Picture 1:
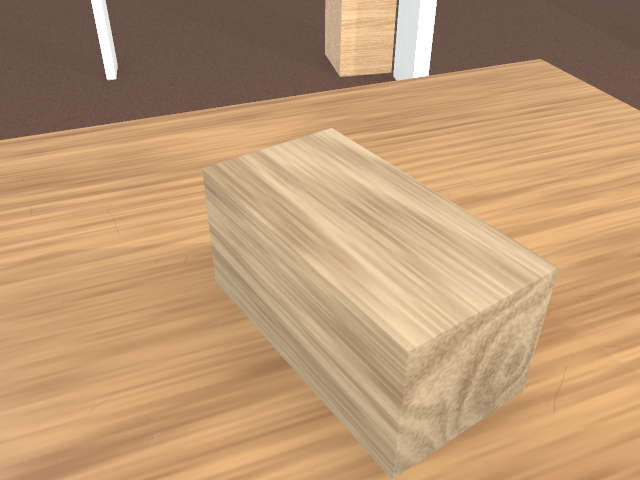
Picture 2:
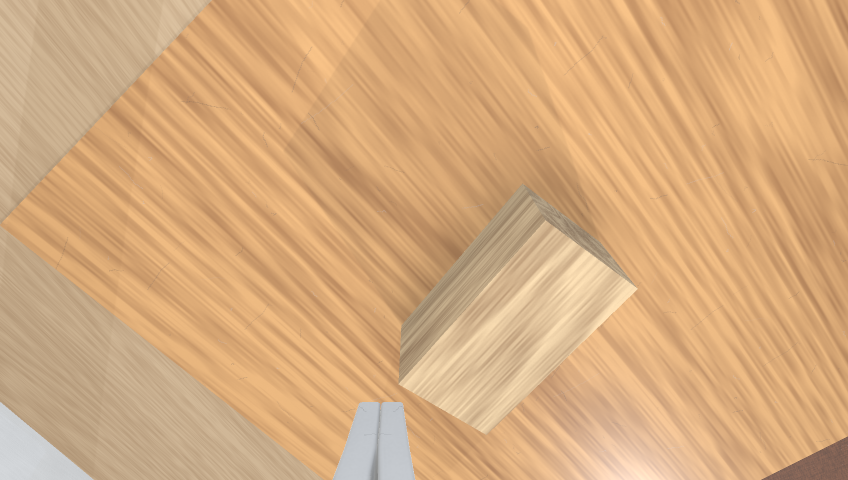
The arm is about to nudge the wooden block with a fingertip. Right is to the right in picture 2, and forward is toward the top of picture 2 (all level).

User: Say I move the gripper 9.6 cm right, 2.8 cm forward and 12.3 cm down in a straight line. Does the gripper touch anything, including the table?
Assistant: No
